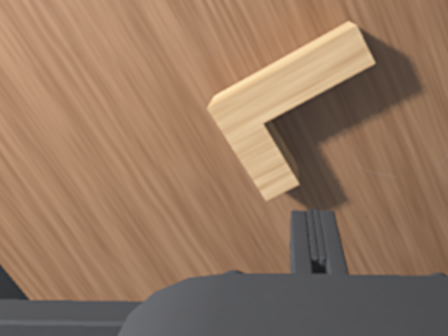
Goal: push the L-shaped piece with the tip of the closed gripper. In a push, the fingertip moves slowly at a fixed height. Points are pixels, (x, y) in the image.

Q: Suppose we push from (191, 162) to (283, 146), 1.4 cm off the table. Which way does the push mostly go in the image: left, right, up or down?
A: right

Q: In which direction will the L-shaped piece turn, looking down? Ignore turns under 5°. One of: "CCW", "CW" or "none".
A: CCW
